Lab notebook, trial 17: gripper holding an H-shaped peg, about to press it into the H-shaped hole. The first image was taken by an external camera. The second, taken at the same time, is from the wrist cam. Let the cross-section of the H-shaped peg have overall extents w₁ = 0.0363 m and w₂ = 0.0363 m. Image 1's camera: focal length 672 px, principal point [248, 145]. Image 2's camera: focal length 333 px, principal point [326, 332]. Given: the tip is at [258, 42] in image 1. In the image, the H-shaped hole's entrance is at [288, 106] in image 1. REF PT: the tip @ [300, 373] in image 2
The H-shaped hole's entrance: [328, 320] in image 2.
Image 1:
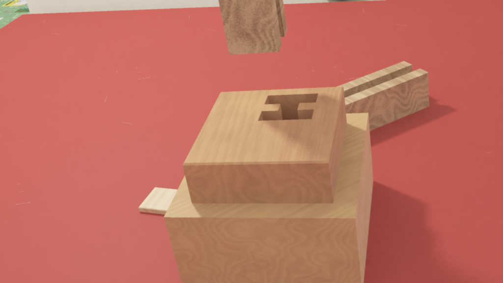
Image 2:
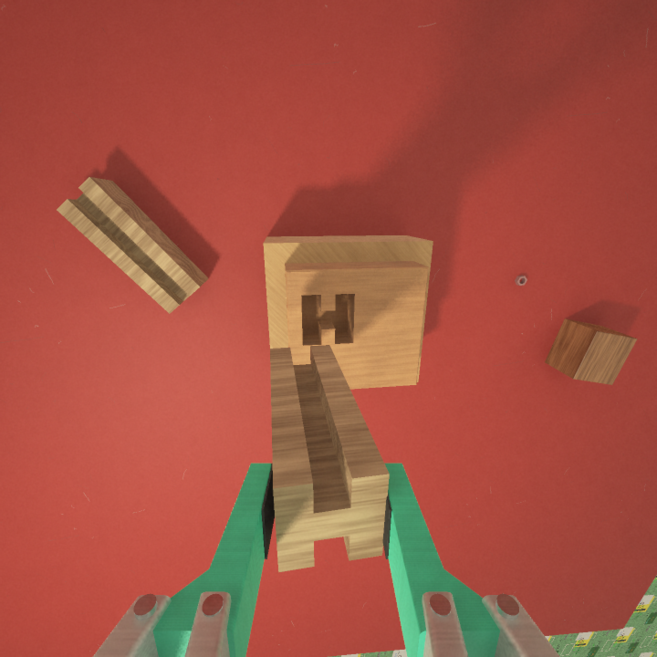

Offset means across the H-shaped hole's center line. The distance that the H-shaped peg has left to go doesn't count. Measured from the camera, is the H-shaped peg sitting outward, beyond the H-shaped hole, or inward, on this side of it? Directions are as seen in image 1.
Outward
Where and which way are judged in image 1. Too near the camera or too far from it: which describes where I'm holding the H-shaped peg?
Too far from it.
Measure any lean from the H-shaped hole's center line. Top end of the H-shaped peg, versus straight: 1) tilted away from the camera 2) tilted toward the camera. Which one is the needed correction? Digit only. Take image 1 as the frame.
1
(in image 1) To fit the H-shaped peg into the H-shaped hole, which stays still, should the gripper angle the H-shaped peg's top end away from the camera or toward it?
Angle the top end 2 degrees away from the camera.
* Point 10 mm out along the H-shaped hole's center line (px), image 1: [287, 94]
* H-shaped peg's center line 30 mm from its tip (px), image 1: [252, 3]
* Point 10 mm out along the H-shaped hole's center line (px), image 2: [330, 324]
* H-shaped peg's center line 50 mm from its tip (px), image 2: [310, 420]
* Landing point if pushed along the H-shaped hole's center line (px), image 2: [297, 347]
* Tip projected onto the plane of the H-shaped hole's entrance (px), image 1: [266, 93]
